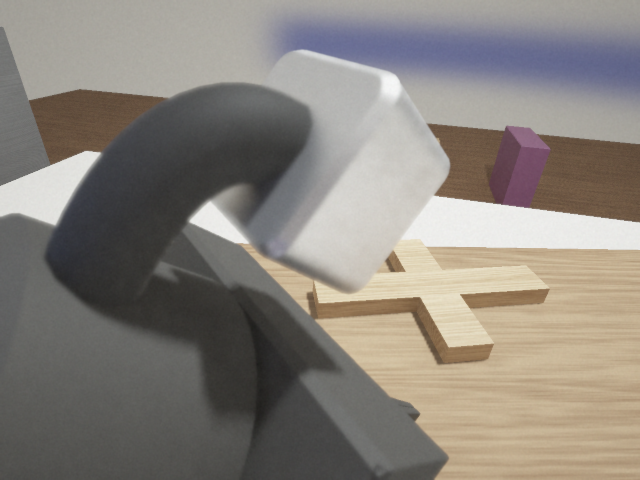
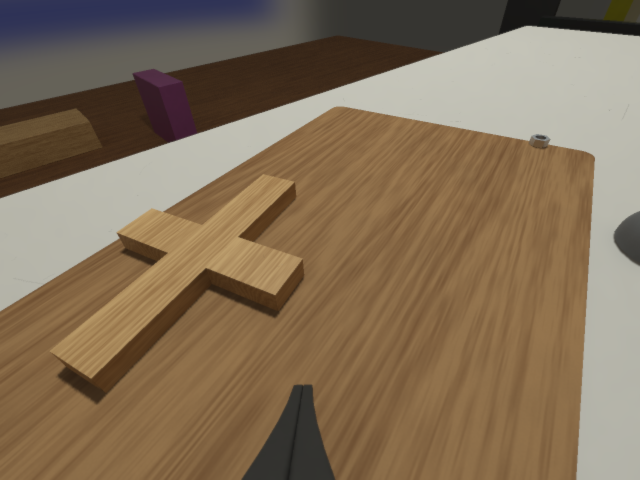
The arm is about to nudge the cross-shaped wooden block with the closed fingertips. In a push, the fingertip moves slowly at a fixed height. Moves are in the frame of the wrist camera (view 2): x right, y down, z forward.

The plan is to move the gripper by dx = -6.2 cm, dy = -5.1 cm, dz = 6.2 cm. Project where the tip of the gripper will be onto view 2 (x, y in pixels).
(201, 251)

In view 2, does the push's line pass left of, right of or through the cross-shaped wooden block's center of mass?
Through it

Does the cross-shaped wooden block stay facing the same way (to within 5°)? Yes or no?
Yes
